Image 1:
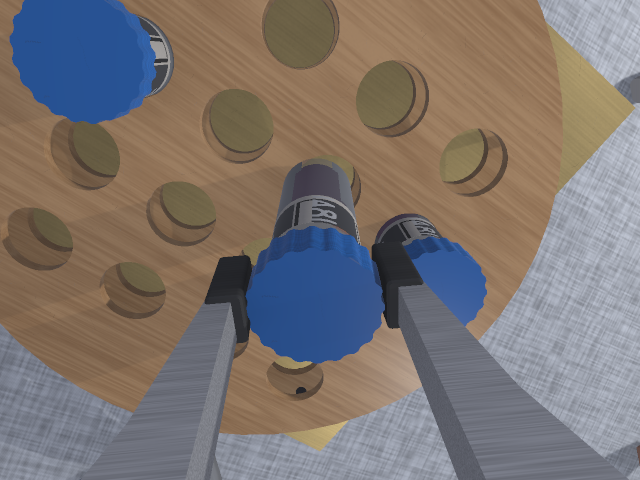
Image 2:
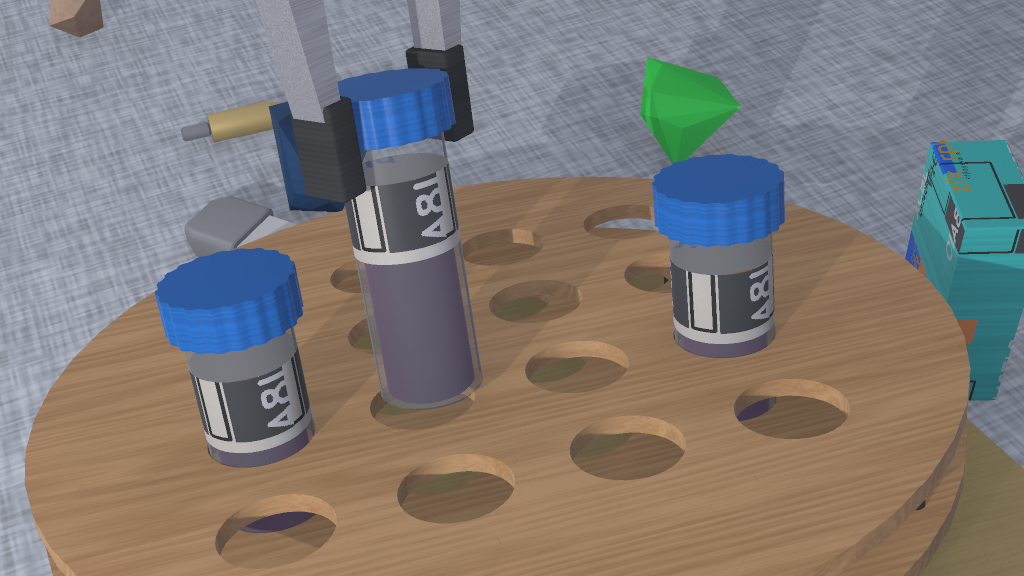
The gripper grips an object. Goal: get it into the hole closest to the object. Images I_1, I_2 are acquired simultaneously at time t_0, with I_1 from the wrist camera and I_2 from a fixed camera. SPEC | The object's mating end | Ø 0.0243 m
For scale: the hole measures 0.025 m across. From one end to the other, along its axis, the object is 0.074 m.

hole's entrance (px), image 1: (326, 189)
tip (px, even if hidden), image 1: (316, 190)
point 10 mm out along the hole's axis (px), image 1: (328, 197)
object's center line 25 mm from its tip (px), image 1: (316, 218)
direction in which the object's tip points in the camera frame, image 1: [0.00, -0.46, 0.89]
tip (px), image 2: (432, 389)
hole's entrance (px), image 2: (422, 400)
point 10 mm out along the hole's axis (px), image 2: (416, 363)
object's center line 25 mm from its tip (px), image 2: (415, 291)
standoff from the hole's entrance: 1.2 mm
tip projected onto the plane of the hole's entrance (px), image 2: (433, 393)
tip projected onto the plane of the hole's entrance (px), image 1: (316, 189)

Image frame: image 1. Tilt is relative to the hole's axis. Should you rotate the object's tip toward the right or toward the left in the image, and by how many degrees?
Toward the left, 3.9°

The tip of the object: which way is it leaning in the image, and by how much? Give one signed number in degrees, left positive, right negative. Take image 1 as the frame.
-3.9°

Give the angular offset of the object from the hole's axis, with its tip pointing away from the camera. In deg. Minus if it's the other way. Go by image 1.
-4.0

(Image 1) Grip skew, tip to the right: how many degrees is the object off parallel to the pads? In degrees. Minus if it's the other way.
3.4

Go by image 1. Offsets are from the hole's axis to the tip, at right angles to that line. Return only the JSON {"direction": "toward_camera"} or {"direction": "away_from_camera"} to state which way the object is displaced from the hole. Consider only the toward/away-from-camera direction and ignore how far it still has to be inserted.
{"direction": "toward_camera"}

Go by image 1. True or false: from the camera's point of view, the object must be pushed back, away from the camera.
True
